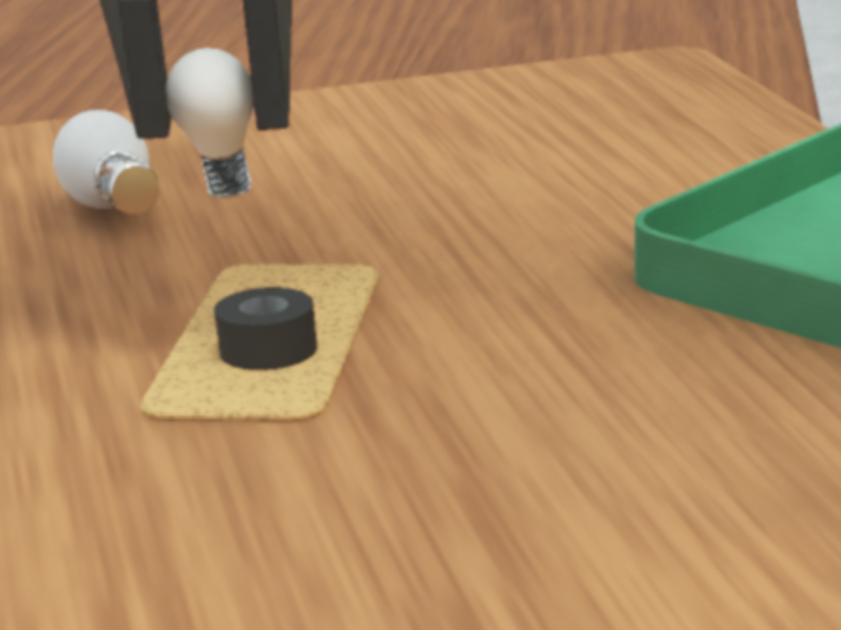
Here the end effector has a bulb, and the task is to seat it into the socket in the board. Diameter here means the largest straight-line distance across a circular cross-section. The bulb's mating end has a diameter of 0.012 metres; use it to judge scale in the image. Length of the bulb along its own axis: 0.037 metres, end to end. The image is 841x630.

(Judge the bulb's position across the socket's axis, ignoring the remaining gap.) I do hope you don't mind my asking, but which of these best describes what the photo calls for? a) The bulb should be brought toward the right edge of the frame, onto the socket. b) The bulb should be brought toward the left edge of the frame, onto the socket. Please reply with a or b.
a
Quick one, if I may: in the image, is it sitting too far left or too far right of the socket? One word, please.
left
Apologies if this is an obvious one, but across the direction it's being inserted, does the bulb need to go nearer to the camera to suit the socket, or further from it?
nearer
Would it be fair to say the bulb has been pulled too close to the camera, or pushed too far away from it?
pushed
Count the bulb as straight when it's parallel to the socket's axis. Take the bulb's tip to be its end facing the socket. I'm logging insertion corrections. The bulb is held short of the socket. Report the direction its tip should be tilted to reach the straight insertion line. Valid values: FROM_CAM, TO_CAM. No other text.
TO_CAM
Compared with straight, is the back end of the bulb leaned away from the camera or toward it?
Toward the camera
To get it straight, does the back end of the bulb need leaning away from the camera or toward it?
Away from the camera
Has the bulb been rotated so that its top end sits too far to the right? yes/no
no
